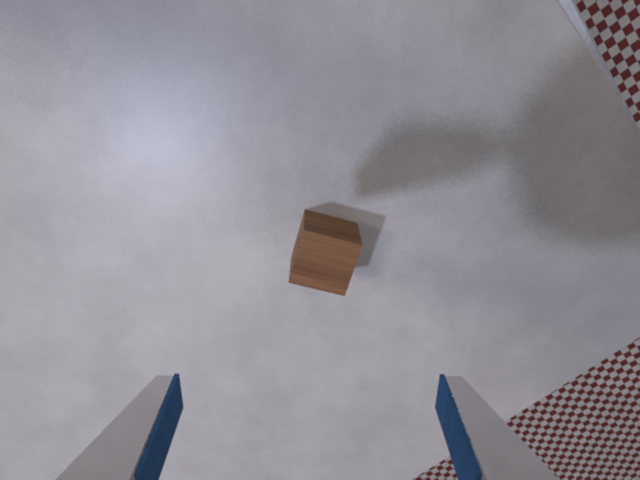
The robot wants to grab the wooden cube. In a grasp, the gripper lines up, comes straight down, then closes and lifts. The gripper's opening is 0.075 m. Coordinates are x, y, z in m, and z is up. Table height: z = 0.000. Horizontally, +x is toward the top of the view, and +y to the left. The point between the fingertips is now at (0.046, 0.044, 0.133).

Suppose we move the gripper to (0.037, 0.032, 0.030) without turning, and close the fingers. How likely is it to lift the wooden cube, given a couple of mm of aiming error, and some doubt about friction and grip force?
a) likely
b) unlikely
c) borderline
c

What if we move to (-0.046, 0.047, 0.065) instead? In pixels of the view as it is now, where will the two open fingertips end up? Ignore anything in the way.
(230, 440) and (378, 439)

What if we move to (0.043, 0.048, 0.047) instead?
(220, 266) and (382, 267)
